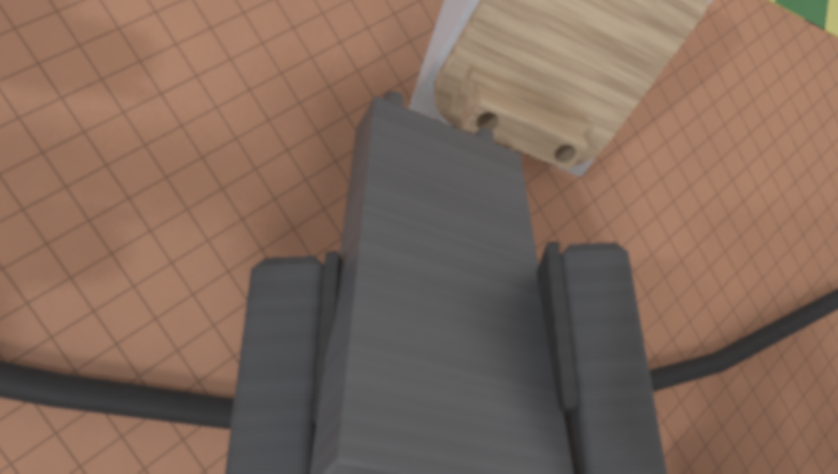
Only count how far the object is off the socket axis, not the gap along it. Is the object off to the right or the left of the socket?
It's off to the left.
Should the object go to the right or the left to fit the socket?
It should go to the right.
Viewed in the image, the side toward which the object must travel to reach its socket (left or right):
Right
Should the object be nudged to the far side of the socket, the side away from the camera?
Yes
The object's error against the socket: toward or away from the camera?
Toward
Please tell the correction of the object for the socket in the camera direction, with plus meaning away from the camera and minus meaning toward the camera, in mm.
+16.1 mm
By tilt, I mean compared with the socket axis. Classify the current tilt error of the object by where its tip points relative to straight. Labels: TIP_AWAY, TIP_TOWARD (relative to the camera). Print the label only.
TIP_TOWARD
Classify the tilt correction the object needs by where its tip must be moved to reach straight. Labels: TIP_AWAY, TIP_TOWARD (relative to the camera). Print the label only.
TIP_AWAY
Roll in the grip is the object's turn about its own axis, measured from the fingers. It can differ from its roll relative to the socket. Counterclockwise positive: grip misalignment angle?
-29.1°
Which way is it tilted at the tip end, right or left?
right
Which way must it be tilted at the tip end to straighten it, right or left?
left
